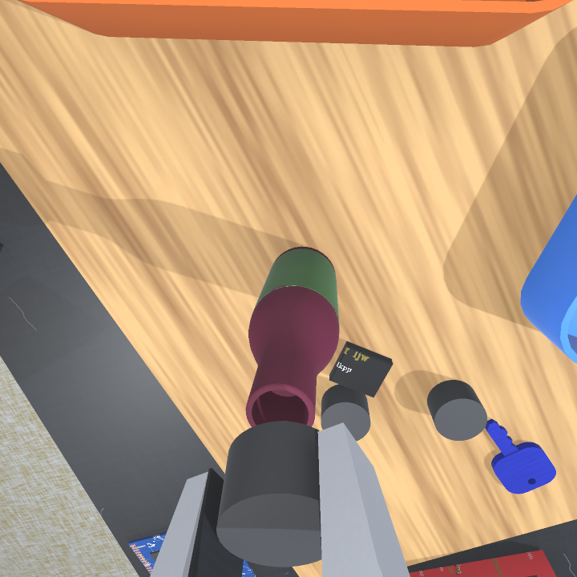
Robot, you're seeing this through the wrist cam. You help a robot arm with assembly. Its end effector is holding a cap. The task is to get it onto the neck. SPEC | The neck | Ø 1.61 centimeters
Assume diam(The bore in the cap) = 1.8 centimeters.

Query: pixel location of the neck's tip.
(280, 414)
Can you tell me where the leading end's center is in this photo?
(283, 458)
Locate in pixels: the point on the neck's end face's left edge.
(245, 408)
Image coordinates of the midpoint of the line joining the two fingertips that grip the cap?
(279, 470)
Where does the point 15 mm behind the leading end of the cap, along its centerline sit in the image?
(281, 531)
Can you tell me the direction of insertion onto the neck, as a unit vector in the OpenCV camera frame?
[0.09, -0.35, 0.93]
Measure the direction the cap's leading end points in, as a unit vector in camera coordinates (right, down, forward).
[0.01, -0.51, 0.86]
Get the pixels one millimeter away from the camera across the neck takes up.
3.6
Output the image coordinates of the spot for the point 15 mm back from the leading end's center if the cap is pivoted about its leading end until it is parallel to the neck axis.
(274, 521)
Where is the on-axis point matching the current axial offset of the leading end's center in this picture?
(274, 447)
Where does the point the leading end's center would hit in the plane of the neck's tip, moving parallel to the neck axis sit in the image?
(287, 425)
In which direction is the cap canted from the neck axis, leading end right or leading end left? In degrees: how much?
left, 6 degrees
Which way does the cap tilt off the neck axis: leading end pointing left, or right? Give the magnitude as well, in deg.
left, 6 degrees
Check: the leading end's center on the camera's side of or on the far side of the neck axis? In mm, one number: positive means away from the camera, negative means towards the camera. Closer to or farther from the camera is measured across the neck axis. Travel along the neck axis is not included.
3
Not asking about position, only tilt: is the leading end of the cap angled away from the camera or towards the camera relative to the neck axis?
towards
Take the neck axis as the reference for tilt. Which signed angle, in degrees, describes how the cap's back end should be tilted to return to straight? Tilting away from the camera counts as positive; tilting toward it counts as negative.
-9°
